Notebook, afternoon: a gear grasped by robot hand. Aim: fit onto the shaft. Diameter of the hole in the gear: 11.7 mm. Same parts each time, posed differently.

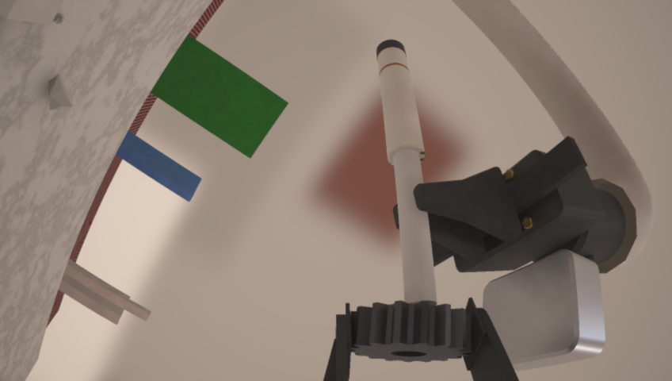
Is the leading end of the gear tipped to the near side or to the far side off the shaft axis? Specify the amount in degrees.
Far side, 1°
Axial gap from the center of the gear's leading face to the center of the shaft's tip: 4.7 mm

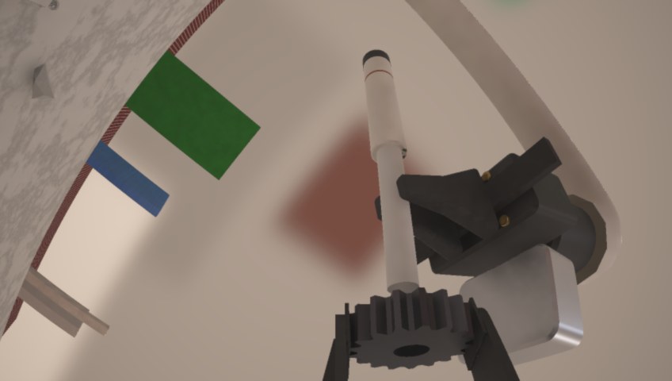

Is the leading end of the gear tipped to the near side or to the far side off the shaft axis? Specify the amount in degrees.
Far side, 6°
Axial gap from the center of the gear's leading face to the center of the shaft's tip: 10.1 mm

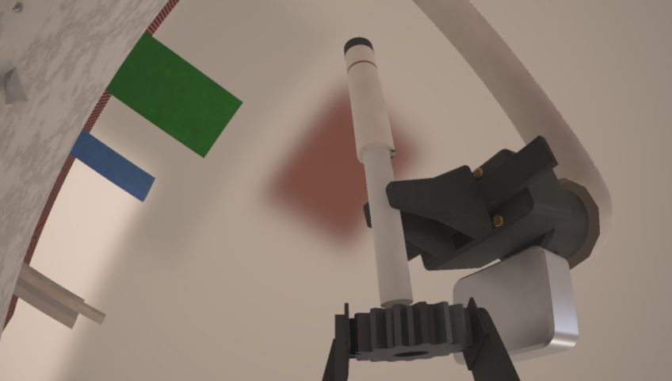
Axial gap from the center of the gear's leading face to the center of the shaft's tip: 5.4 mm

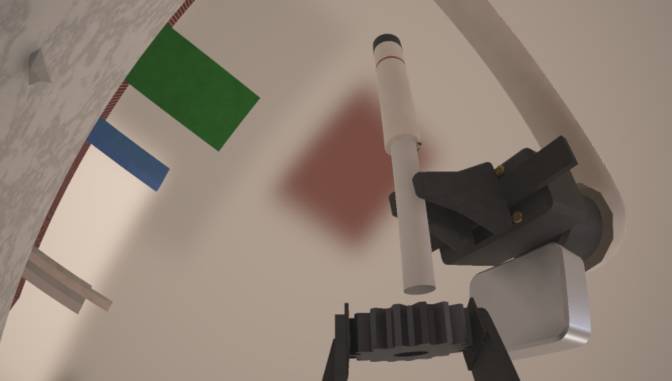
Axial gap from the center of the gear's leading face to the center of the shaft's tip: 9.9 mm

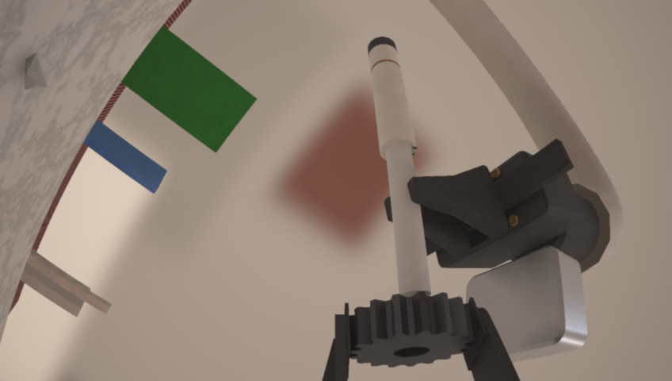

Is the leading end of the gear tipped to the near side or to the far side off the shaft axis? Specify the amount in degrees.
Far side, 8°
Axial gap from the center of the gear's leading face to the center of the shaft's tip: 8.1 mm

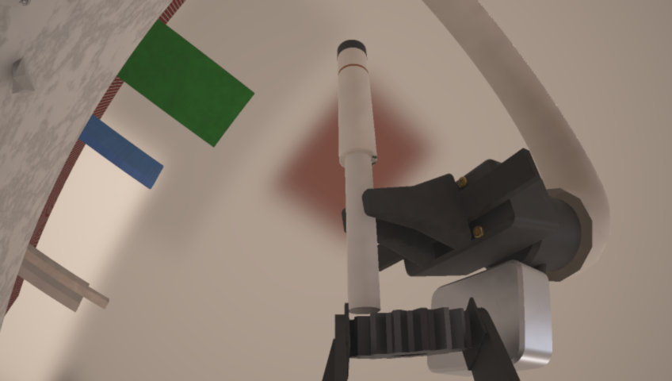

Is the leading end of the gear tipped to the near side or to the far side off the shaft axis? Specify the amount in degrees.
Near side, 4°
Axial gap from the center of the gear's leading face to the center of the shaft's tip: 4.2 mm

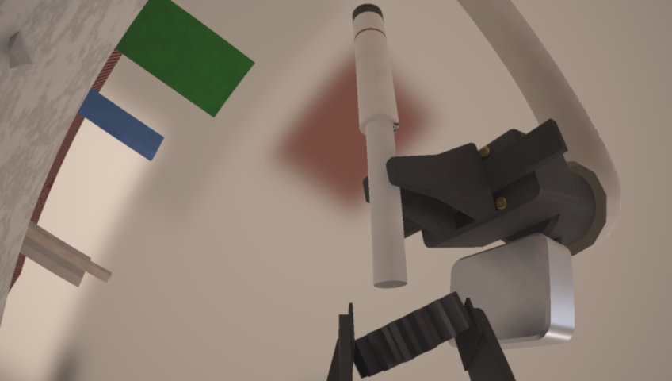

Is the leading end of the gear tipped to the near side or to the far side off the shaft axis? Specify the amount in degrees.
Near side, 5°
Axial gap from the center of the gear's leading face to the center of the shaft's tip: 11.2 mm

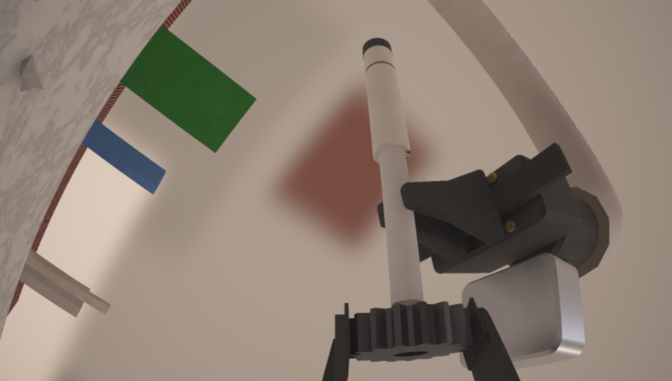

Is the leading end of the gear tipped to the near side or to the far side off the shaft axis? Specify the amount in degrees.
0°
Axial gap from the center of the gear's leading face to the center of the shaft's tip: 4.9 mm
